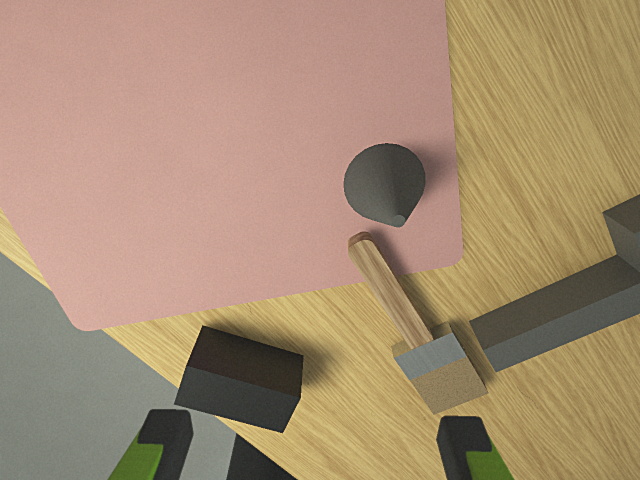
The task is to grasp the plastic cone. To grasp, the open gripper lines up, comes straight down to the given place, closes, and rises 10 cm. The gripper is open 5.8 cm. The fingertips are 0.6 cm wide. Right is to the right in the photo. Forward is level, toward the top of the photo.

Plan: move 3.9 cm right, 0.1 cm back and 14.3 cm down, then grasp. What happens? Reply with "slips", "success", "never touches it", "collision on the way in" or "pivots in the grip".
success

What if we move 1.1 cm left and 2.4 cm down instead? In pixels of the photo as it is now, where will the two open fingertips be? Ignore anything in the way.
(176, 351) and (378, 356)

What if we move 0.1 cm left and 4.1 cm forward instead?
(158, 274) and (461, 281)

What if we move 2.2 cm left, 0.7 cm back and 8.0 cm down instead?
(196, 270) and (336, 273)

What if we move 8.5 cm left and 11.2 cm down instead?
(80, 222) and (201, 225)

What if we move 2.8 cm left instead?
(75, 421) and (319, 426)

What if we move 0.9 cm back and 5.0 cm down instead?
(236, 321) and (400, 324)
